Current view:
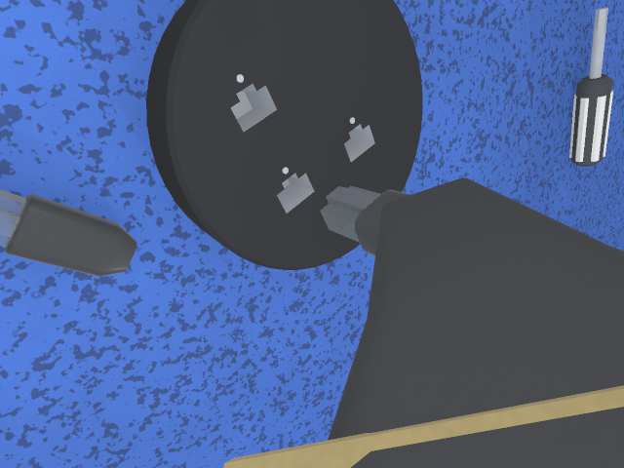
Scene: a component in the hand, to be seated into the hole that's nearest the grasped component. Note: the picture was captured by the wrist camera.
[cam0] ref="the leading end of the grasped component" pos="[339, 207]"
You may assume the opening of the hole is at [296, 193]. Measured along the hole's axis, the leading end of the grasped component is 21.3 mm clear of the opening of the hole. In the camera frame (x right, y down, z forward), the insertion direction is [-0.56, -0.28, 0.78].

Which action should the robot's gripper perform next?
It's lined up and straight, so push it straight in.
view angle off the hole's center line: 36°
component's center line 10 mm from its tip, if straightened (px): [364, 216]
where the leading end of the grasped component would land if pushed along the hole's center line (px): [296, 192]
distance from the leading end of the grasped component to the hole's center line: 0.3 mm
